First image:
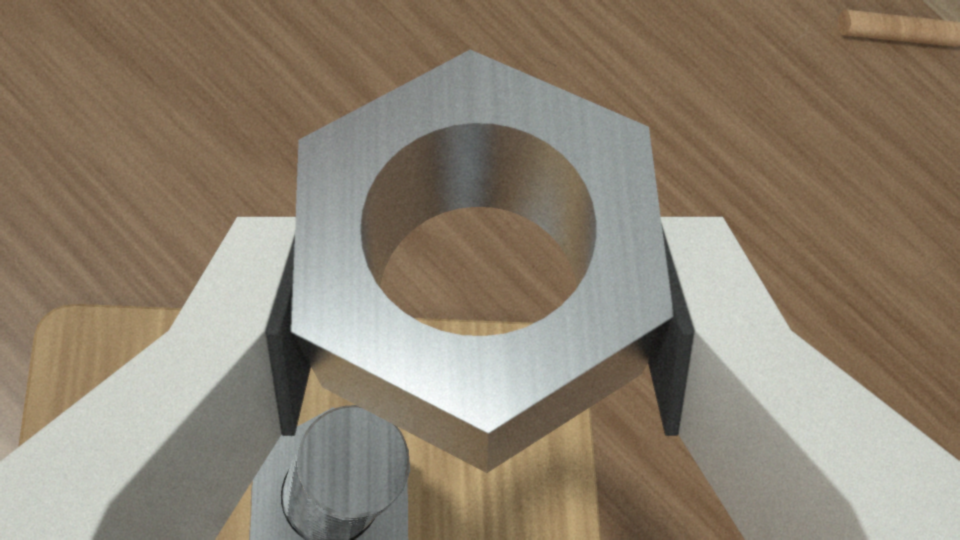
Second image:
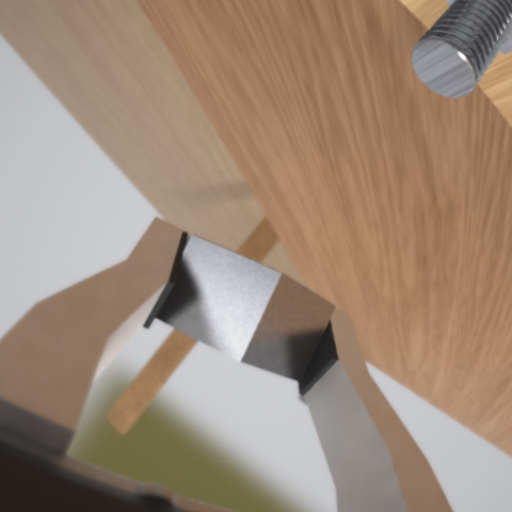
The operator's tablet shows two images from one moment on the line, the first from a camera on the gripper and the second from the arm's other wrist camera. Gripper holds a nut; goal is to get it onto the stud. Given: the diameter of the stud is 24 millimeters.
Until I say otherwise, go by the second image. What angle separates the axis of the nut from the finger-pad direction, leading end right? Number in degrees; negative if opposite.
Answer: 0
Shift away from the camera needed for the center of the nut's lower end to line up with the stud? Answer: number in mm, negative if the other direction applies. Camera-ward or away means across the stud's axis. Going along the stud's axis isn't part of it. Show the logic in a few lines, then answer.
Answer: The second image: leading end at [255, 270], stud at [441, 70]
The first image: leading end at [478, 295], stud at [354, 459]
Let g be the gap along the axis, d the offset away from the second image's camera, and s the offset to the right in the second image
s ≈ -5.7 mm
In the second image it looks 64.6 mm out along the axis: 0.72 g + 0.69 d + 0.02 s = 64.6
In the first image it looks 1.8 mm across the axis (right is positive): -0.72 d - 0.7 s = 1.8
Solving: g = 87.0 mm, d = 3.0 mm
Final answer: -3.0
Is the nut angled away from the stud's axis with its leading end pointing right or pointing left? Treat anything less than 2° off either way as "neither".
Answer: Left
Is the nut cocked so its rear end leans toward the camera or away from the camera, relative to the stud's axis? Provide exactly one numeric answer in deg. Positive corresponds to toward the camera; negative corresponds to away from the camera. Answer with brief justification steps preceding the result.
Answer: If it were straight, the nut would be seen about 80° from end-on
It's seen about 85° from end-on
Its rear end leans 85 - 80 = 5° away from the camera, so its leading end points toward the camera
Final answer: -5
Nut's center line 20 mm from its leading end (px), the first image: [478, 226]
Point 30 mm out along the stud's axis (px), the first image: [375, 427]
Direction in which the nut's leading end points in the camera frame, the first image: [0.00, 0.39, 0.92]
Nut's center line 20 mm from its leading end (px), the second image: [221, 341]
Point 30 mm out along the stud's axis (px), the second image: [396, 128]
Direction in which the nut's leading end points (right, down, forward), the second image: [0.43, -0.90, 0.06]
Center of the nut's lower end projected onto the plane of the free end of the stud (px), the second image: [423, 64]
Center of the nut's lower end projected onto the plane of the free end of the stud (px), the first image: [378, 439]
